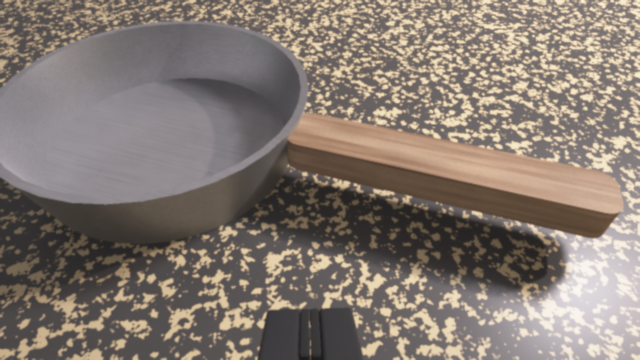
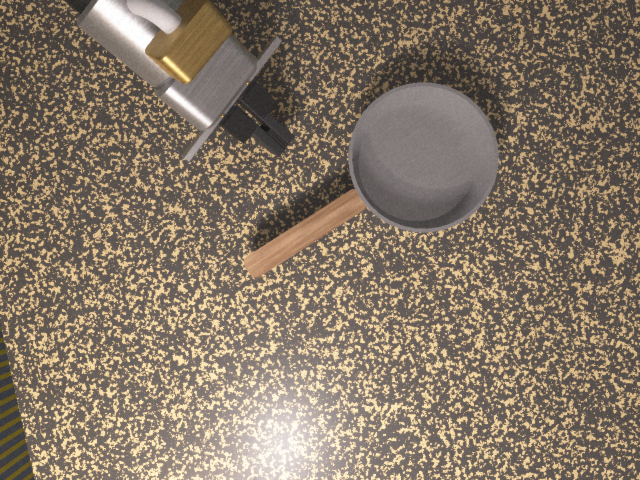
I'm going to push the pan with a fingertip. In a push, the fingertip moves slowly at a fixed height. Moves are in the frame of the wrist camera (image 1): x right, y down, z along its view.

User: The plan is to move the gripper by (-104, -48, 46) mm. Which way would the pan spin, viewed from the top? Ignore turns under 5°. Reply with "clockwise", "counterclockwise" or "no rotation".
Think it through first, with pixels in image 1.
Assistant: The push goes from (310, 346) to (51, 181).
In image 1, it goes mostly left.
The center of mass is at (187, 133). Projected to the push's height, it's at (184, 120).
The push's line passes below the center of mass.
Pushing left, below the center of mass, turns it clockwise.
Answer: clockwise

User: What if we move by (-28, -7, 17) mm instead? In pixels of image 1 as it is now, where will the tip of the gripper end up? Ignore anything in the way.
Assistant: (226, 304)

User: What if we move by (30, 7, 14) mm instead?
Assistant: (403, 350)

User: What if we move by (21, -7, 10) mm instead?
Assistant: (379, 311)
